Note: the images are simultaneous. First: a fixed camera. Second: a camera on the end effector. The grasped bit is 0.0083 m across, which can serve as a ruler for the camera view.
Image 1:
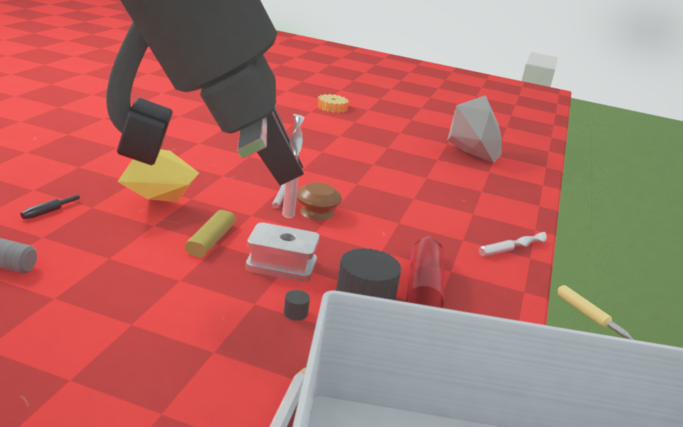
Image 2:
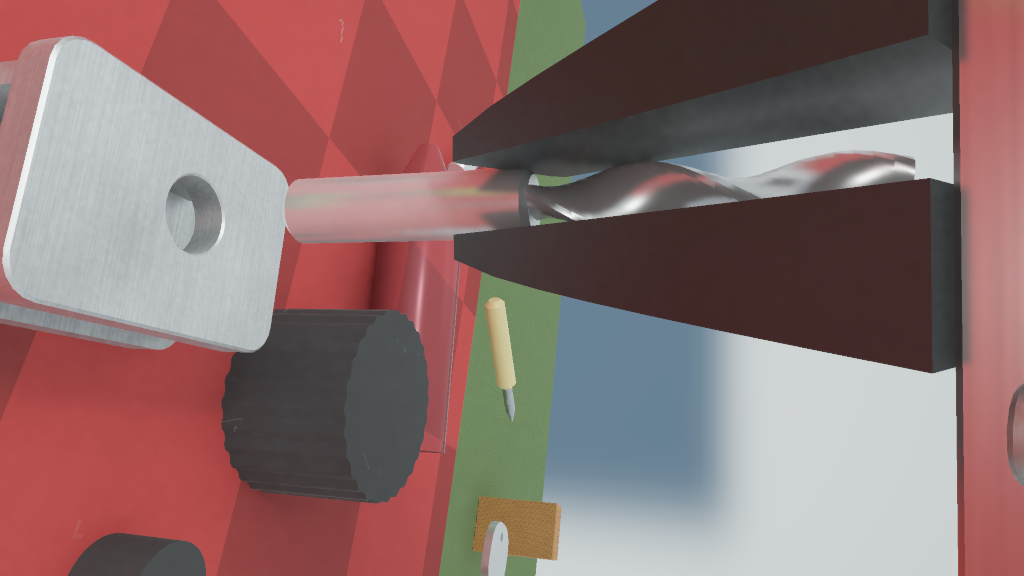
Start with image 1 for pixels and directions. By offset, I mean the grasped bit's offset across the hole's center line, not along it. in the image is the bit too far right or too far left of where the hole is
too far left
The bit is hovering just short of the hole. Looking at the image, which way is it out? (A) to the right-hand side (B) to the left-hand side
B
